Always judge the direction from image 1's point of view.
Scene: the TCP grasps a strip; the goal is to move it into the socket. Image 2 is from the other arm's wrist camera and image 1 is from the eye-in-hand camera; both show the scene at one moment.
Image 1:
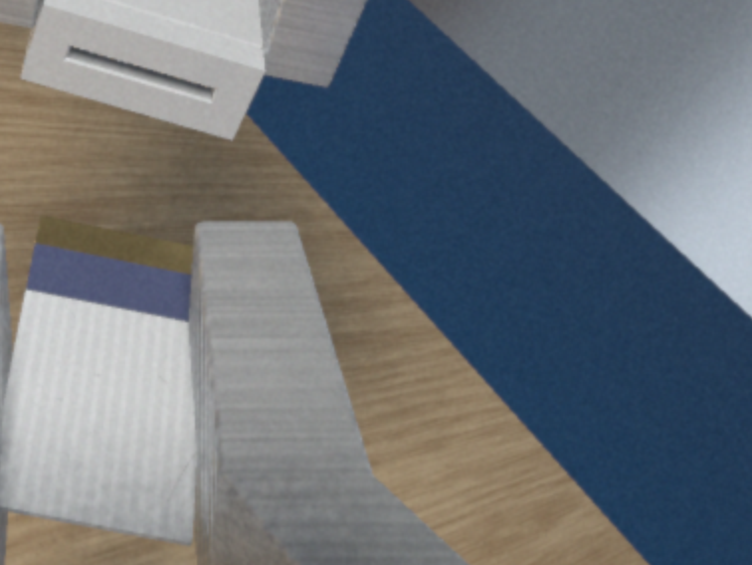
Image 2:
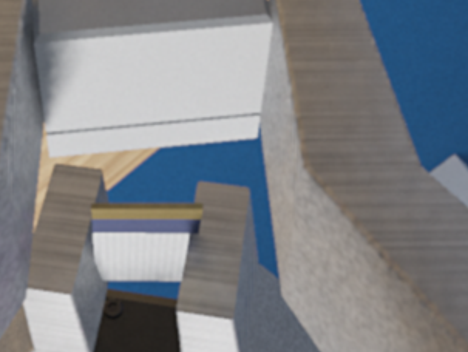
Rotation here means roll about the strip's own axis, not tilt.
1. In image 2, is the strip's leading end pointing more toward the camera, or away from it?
toward
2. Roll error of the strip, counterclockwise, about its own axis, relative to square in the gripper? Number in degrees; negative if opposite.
-10
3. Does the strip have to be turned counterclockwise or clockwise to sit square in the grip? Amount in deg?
10° counterclockwise
